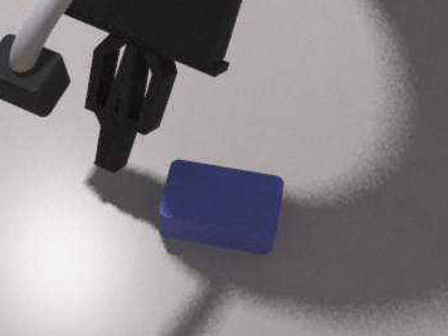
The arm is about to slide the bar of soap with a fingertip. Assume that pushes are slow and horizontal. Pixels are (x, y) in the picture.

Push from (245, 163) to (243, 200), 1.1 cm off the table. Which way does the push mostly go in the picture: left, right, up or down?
down

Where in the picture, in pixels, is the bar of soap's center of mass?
(220, 206)

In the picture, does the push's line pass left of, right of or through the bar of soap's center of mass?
Right of it

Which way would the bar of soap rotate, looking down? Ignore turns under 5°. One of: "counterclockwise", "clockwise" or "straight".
clockwise
